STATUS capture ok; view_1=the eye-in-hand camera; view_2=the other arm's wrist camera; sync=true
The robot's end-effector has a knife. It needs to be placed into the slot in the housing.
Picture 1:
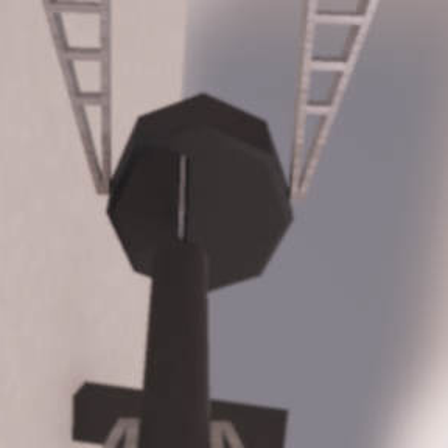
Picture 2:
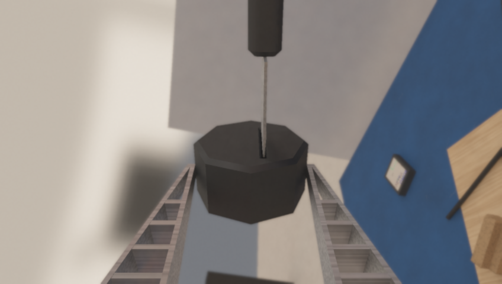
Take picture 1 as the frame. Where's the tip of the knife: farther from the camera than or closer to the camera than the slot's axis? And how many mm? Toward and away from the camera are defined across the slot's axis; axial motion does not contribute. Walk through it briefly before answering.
Picture 1: tip at (181, 197), slot at (180, 213)
Picture 2: tip at (262, 143), slot at (263, 141)
Let g be the gap along the axis, d the offset away from picture 1's camera, and s the offset to the right in picture 1
s ≈ 0.2 mm
In picture 1 it looks -3.8 mm out along the axis: 0.44 g + 0.9 d = -3.8
In picture 2 it looks -0.9 mm out along the axis: 0.9 g + 0.43 d - 0.02 s = -0.9
Solving: g = 1.3 mm, d = -4.9 mm
=> 4.9 mm closer
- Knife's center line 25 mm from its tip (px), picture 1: (180, 246)
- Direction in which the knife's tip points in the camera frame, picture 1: [0.00, -0.59, 0.81]
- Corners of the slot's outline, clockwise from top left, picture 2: (259, 128), (264, 128), (266, 157), (261, 157)
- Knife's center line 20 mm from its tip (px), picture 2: (263, 94)
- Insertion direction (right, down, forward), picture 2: [0.00, 0.90, 0.43]
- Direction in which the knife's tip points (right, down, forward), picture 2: [0.00, 0.90, 0.43]
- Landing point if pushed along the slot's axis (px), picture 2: (262, 146)
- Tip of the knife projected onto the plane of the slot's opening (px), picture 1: (182, 195)
